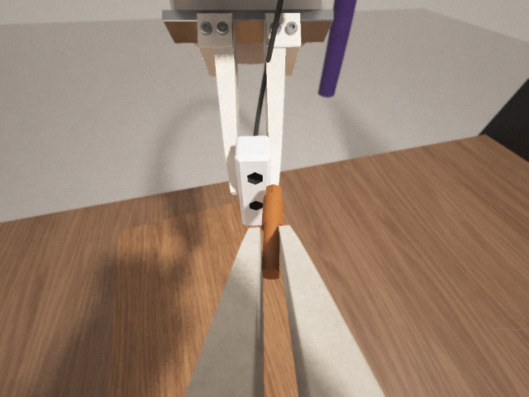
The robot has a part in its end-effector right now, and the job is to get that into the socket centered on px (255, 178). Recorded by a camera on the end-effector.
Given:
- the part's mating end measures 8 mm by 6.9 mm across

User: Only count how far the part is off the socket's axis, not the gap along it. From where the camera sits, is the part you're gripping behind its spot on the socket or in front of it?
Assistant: Behind
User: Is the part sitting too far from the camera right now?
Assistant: Yes
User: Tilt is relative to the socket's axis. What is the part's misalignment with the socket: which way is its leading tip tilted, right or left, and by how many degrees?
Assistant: Right, 6 degrees
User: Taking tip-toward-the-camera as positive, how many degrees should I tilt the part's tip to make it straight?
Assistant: -6 degrees
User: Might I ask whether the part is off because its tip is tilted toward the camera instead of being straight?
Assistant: Yes
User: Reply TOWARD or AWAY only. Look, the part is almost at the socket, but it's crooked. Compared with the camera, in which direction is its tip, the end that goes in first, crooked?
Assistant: TOWARD
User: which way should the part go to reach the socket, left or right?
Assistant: left
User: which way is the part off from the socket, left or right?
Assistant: right
